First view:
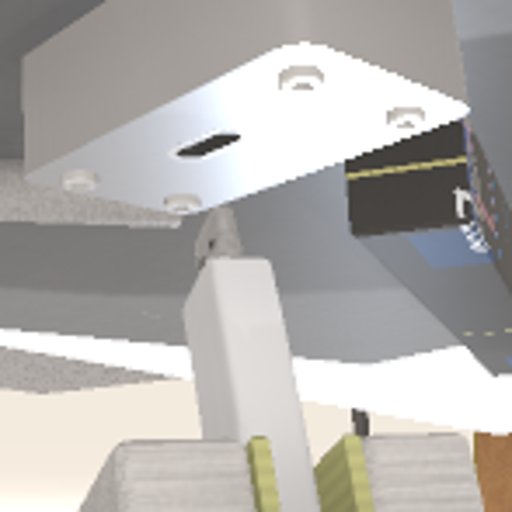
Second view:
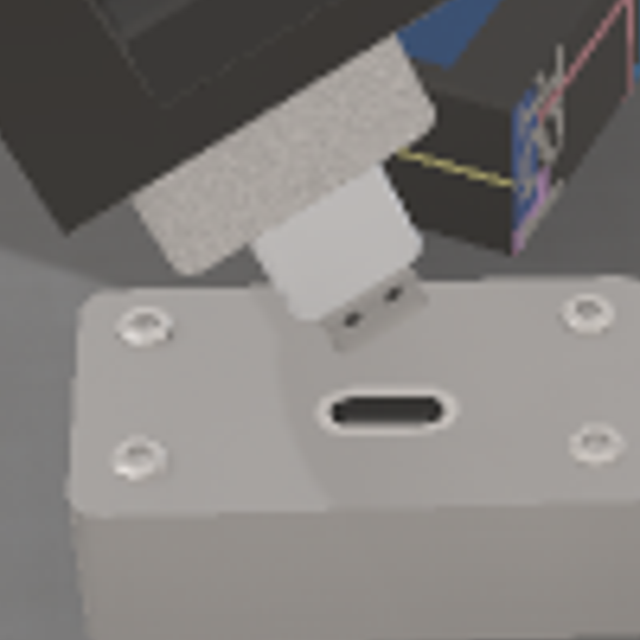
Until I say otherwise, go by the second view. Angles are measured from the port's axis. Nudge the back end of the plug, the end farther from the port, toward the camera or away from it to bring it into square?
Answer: Away from it

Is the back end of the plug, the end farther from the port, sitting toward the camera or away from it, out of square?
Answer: Toward the camera

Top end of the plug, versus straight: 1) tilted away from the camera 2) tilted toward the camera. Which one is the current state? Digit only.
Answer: 2

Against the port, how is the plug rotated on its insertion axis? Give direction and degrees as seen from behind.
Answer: Anticlockwise 23°

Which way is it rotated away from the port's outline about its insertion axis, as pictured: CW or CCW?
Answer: CCW

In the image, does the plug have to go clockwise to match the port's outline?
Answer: Yes.

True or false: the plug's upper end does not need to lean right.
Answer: false
